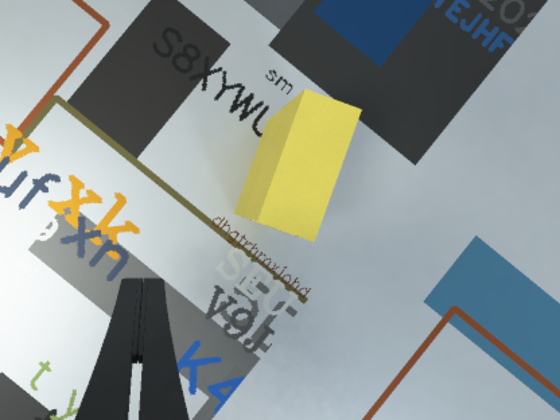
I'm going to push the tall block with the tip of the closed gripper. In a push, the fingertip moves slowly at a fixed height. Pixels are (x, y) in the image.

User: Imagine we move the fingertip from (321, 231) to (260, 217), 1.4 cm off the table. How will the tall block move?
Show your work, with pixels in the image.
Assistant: In the image, it goes mostly left.
The center of mass is at (286, 170). Projected to the push's height, it's at (275, 173).
The push's line passes below the center of mass.
Pushing left, below the center of mass, turns it clockwise.
Answer: It slides, and turns clockwise by about 25° (seen from above).
